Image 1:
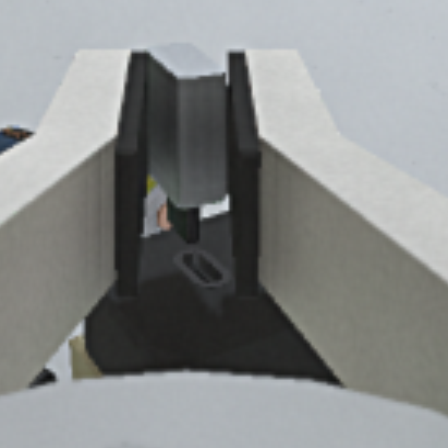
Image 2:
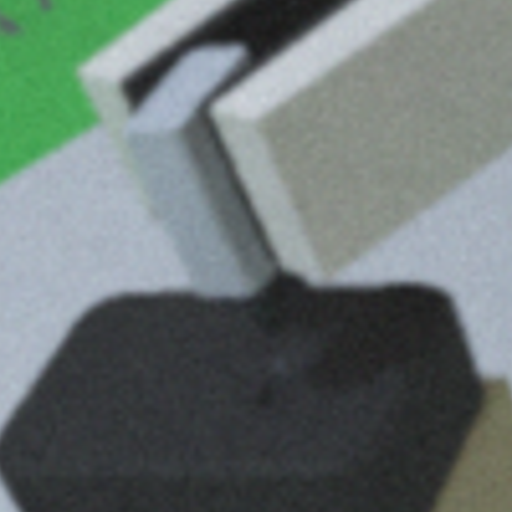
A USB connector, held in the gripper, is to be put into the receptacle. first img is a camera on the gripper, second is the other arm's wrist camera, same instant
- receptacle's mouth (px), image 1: (201, 267)
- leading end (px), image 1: (183, 230)
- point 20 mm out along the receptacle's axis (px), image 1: (194, 137)
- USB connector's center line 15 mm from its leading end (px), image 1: (183, 128)
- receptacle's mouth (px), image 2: (278, 381)
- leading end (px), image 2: (287, 311)
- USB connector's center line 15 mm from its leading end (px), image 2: (227, 181)
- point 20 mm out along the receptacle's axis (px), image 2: (207, 214)
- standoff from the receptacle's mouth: 7.5 mm
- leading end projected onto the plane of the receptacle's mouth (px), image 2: (312, 371)
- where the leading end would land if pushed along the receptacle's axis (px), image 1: (186, 279)
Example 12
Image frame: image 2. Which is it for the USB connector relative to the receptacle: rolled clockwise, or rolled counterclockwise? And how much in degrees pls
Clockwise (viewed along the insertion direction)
6° clockwise
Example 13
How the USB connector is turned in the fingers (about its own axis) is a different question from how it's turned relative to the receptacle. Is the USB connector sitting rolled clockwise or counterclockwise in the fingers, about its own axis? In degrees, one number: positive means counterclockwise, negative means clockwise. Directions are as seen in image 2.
22
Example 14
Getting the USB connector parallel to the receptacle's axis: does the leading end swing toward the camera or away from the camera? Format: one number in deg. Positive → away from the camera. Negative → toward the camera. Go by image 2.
2
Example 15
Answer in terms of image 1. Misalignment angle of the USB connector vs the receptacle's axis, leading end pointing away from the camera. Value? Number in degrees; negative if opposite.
-1
